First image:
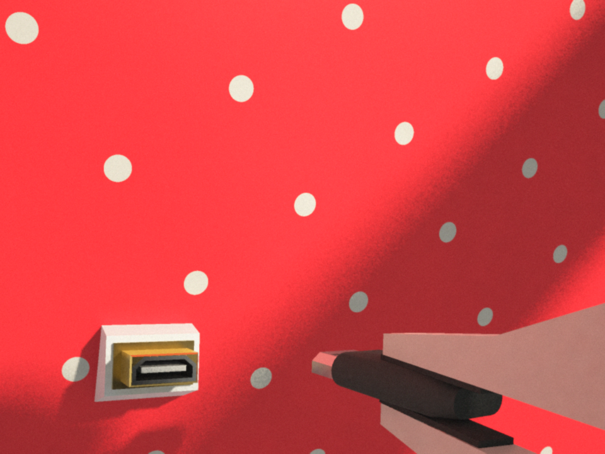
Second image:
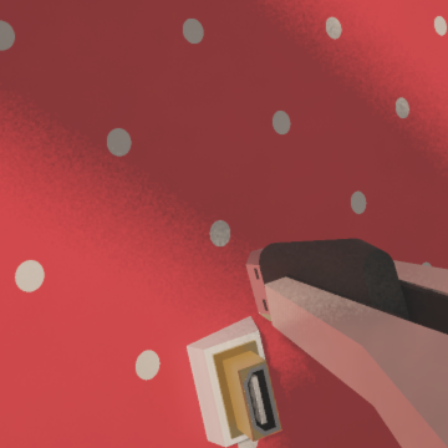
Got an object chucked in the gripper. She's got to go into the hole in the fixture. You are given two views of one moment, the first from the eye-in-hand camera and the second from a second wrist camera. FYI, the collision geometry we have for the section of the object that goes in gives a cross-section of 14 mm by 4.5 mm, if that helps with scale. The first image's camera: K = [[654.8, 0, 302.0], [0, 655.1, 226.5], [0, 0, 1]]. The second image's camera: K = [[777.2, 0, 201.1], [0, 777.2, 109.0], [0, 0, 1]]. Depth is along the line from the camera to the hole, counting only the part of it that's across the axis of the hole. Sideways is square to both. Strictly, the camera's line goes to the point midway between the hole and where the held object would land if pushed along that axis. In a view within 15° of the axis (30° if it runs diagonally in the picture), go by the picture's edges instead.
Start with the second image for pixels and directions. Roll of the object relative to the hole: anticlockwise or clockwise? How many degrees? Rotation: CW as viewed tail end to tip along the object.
0°
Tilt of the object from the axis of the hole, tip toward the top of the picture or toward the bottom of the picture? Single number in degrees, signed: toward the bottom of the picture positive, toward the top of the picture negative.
7
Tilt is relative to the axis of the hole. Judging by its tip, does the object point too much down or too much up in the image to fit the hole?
down
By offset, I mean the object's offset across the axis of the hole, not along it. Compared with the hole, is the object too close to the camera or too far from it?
Too close
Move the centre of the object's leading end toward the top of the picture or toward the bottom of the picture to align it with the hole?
Down
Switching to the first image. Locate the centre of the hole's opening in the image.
(164, 369)
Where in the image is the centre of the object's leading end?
(336, 360)
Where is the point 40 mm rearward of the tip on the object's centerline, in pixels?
(465, 397)
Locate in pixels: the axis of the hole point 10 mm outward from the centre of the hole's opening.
(176, 375)
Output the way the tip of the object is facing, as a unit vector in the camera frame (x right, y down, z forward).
[-0.55, 0.00, 0.83]
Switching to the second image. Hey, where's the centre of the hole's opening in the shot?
(260, 401)
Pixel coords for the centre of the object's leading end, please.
(261, 285)
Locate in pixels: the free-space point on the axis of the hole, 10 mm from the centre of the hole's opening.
(279, 414)
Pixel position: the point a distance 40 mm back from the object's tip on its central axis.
(374, 292)
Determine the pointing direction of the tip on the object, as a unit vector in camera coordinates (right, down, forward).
[-0.36, 0.18, 0.91]
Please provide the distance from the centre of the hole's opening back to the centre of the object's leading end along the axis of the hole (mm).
26 mm
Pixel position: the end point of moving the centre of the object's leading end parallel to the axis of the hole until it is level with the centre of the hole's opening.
(214, 267)
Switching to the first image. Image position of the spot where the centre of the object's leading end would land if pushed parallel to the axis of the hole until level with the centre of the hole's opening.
(286, 348)
